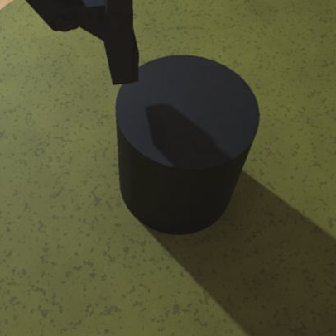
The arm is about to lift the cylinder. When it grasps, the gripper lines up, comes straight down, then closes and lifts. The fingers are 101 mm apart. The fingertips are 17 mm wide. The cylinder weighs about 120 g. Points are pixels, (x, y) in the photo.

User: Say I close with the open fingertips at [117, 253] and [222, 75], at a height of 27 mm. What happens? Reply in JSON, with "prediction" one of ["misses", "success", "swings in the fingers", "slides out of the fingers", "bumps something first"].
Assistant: {"prediction": "success"}
